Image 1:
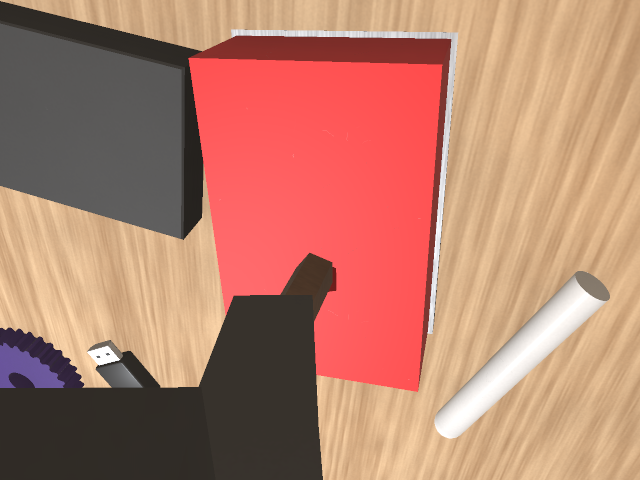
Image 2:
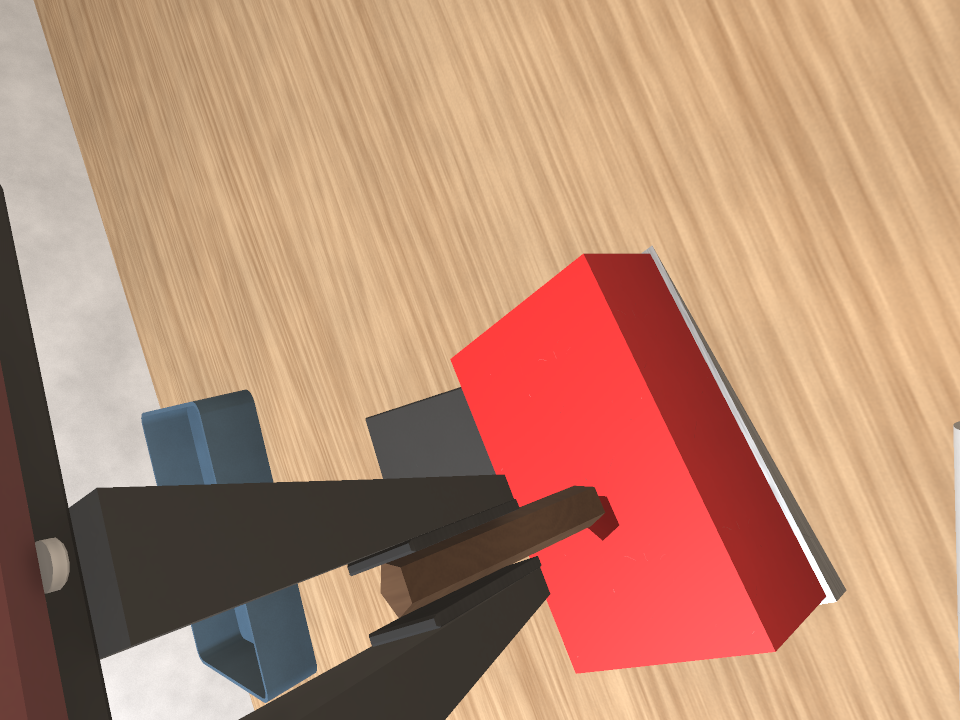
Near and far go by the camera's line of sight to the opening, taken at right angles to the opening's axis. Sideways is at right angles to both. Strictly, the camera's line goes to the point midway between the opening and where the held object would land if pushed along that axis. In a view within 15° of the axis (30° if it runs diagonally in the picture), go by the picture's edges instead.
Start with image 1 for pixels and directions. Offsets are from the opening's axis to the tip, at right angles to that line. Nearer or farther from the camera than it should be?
nearer

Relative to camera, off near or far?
Near

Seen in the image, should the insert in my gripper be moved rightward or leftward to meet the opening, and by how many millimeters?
Rightward, 1.4 mm

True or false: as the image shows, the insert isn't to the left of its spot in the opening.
False

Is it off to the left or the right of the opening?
left
